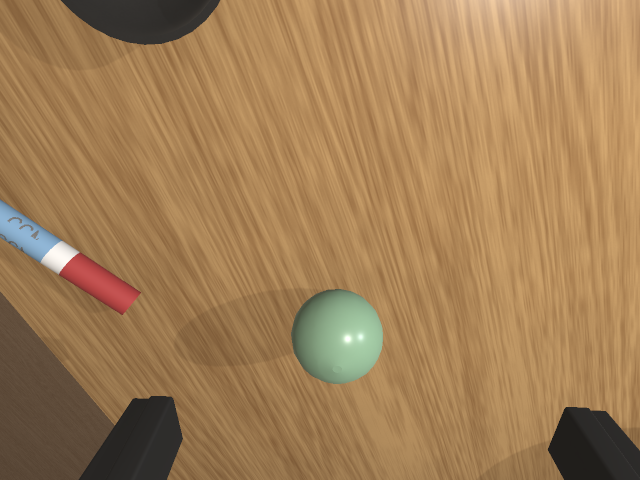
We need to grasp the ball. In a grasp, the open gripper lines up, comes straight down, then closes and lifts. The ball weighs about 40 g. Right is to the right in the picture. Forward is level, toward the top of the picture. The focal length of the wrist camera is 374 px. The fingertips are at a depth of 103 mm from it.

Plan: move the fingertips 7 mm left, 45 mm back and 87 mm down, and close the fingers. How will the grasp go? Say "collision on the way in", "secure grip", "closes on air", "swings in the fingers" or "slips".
secure grip
